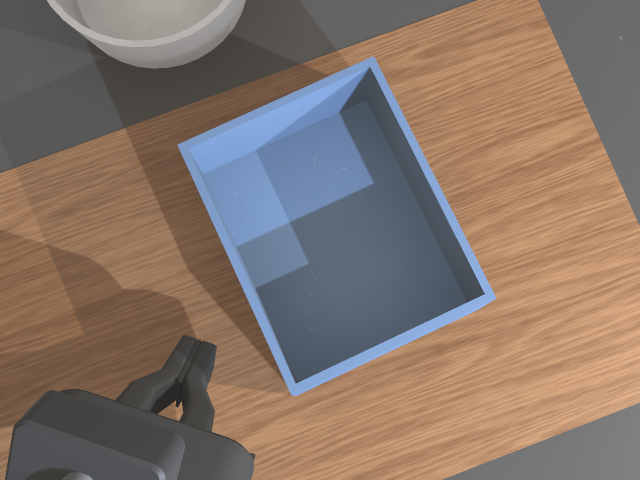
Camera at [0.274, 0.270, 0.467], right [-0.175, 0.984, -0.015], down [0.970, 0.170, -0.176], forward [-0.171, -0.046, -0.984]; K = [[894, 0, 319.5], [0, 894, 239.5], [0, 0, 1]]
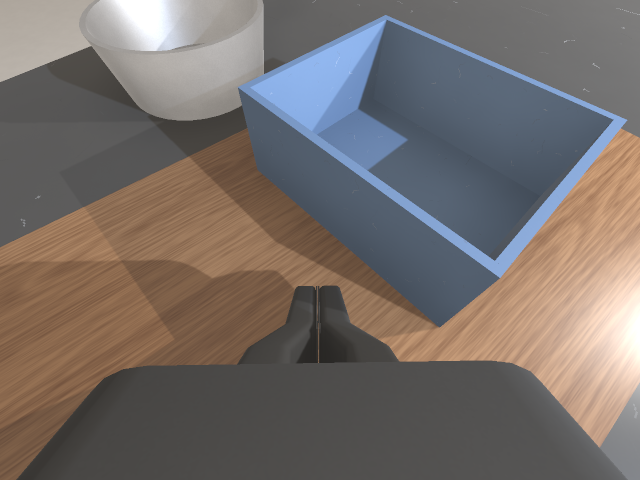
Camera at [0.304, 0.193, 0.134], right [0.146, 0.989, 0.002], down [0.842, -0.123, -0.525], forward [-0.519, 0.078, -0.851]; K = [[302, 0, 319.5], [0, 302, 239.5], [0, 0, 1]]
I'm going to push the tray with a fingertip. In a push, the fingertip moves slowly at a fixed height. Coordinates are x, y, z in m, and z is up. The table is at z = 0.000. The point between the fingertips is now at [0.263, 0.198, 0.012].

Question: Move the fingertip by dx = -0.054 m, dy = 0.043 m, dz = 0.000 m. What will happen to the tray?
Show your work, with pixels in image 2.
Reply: The push goes from [317, 308] to [385, 196].
In image 2, it goes mostly up.
The center of mass is at [405, 159]. Projected to the push's height, it's at [402, 169].
The push's line passes through the center of mass.
Pushing up, through the center of mass, slides it with almost no turn.
Answer: It slides along with almost no turn.

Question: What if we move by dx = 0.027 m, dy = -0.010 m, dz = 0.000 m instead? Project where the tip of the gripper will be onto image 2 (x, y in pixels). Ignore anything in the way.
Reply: [300, 382]

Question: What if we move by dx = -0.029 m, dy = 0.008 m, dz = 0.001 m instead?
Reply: [325, 245]

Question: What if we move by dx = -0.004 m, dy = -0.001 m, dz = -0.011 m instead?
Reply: [314, 309]

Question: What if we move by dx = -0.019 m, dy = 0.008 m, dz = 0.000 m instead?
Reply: [330, 264]
